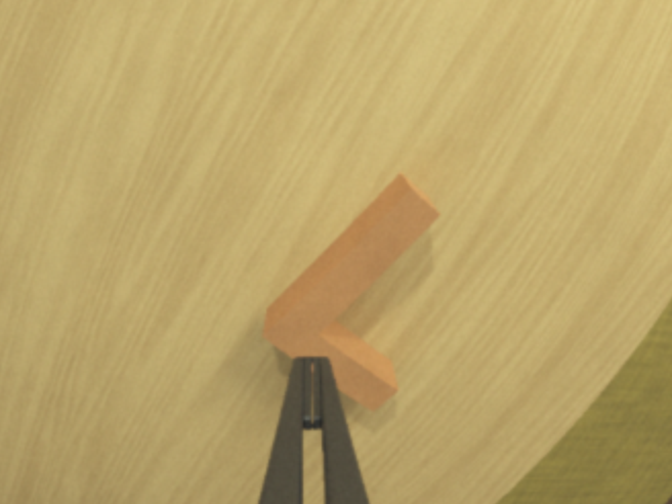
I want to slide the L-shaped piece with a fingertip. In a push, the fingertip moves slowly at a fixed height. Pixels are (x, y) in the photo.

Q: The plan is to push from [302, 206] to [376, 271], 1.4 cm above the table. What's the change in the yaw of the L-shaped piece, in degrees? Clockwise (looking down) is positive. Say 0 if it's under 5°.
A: 22
